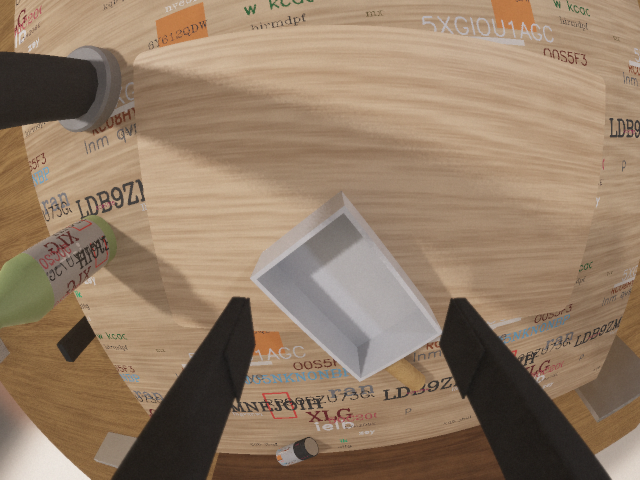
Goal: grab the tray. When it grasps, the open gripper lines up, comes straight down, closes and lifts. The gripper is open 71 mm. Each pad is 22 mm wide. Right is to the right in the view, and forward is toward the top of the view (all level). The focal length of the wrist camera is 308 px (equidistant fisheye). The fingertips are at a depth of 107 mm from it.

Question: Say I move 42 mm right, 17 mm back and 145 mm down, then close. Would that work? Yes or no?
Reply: Yes

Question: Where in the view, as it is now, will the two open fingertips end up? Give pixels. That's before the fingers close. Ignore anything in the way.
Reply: (344, 231) and (428, 232)

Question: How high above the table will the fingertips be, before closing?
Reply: 32 mm

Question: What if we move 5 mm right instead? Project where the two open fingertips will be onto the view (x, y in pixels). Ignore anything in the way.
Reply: (267, 322) and (456, 321)

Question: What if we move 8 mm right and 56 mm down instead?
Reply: (291, 258) and (424, 259)
